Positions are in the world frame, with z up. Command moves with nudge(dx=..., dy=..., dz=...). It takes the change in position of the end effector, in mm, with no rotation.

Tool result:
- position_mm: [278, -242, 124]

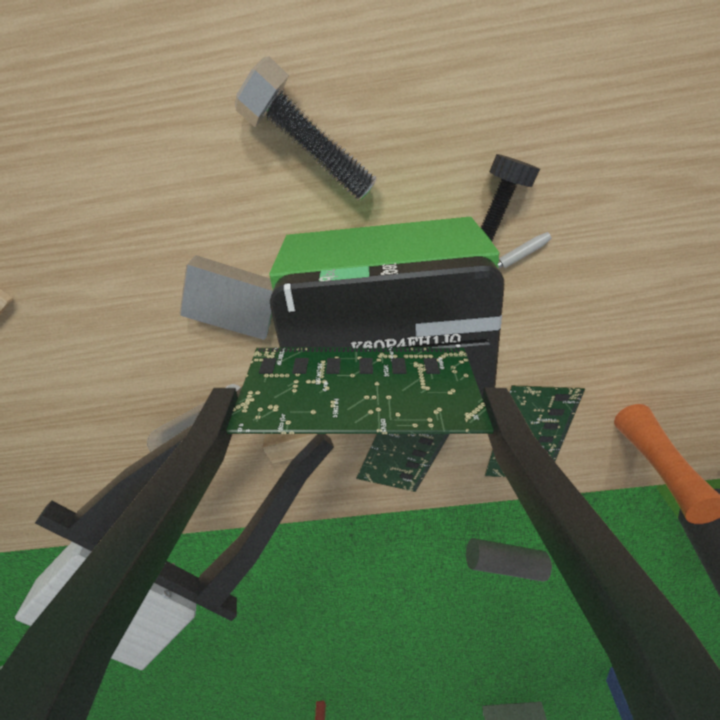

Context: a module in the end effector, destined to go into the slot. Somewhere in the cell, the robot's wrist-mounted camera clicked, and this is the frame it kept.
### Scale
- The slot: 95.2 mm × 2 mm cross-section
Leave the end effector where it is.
nudge(dx=0, dy=0, dz=0)
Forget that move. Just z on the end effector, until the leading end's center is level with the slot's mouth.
nudge(dx=0, dy=0, dz=-11)
